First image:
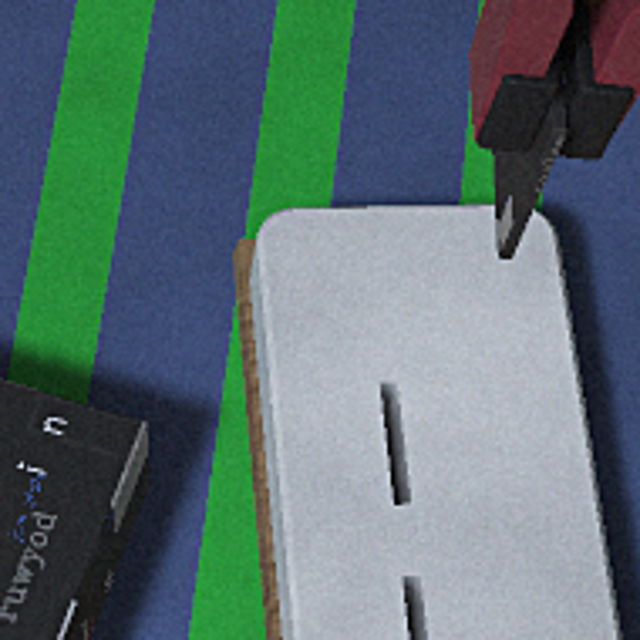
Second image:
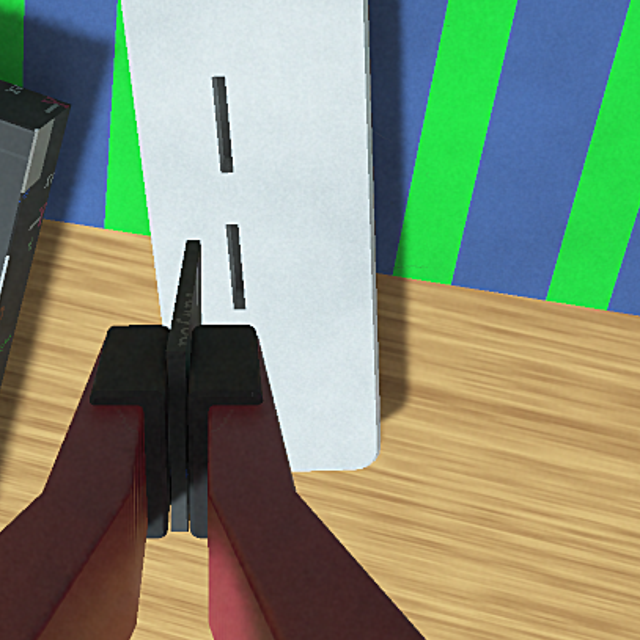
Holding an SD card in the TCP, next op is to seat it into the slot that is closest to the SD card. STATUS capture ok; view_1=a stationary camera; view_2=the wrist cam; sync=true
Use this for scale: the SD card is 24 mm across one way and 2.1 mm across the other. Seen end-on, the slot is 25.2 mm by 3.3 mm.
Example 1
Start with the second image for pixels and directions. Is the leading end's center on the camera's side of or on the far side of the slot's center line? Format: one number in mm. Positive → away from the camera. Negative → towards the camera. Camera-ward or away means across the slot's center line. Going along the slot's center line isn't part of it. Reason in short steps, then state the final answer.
The second image: leading end at (194, 314), slot at (222, 125)
The first image: leading end at (501, 192), slot at (395, 442)
Let g be the gap along the axis, d the offset away from the second image's camera, and s the offset to the right in the second image
s ≈ 2.5 mm
In the second image it looks 28.4 mm out along the axis: 0.28 g + 0.96 d - 0.02 s = 28.4
In the first image it looks 40.3 mm out along the axis: 0.49 g - 0.87 d + 0.08 s = 40.3
Solving: g = 88.6 mm, d = 3.8 mm
Answer: 3.8
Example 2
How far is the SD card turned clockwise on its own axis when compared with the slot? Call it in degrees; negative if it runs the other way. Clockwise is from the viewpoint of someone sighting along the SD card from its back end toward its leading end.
5
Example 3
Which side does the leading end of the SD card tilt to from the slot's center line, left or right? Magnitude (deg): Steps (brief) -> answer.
Leading end at (194, 314)
30 mm back along its center line: (179, 435)
If it were straight, that would be at (169, 440)
The difference has a component of 8.6 px right
At about 8.71 px/mm, that's 8.6 / 8.71 = 1.0 mm
Its back end leans asin(1.0 / 30) = 2° that way, so its leading end points left
Answer: 2° left
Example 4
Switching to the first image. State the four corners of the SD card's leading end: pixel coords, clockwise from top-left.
(490, 125), (504, 127), (511, 260), (497, 259)
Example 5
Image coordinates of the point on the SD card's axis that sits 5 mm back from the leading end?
(509, 172)
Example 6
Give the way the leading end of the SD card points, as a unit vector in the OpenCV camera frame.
[-0.11, 0.46, 0.88]
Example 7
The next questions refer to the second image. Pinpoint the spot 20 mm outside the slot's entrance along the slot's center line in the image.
(217, 149)
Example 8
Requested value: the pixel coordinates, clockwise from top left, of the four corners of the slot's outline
(211, 76), (225, 75), (233, 172), (220, 173)
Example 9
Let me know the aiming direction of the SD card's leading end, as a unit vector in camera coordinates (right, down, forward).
[0.04, -0.32, 0.95]
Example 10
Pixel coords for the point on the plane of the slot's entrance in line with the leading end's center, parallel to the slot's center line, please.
(229, 141)
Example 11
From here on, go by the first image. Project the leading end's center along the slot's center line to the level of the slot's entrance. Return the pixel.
(405, 463)
